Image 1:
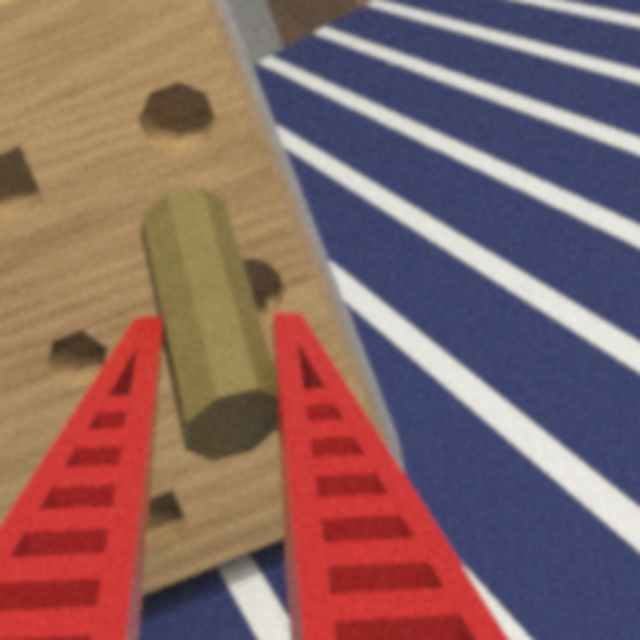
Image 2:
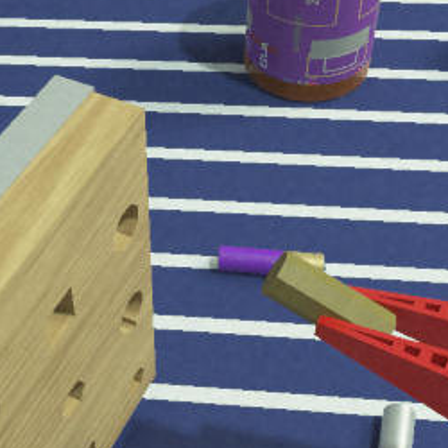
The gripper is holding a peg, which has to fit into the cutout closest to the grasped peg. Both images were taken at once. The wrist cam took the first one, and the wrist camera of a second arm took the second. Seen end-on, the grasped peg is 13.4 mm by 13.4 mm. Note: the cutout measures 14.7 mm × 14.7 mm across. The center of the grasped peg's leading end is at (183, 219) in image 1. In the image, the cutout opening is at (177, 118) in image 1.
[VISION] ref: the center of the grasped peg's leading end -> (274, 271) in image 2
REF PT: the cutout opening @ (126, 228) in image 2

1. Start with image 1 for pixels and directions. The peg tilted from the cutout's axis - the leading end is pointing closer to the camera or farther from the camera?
closer
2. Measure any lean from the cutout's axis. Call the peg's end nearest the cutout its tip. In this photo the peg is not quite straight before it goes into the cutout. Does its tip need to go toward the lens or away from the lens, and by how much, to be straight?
Away from the lens, 20°
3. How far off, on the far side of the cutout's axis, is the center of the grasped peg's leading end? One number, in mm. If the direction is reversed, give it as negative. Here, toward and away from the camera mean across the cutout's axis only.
-1.8
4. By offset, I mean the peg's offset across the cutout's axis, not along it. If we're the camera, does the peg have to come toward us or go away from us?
away from us
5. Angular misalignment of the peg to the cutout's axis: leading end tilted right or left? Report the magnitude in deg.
left, 15°
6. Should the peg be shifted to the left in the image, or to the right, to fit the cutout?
It should be shifted to the left.
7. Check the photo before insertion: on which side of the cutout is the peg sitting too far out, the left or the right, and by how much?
The right, 2.8 mm
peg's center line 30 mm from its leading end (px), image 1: (224, 384)
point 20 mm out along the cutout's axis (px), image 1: (172, 160)
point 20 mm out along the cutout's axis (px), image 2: (186, 250)
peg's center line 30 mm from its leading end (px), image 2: (364, 325)
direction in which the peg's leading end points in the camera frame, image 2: [-0.86, -0.51, -0.04]
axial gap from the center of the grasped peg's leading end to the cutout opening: 46.1 mm
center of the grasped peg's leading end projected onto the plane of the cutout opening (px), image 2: (131, 219)
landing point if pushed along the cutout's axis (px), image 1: (191, 111)
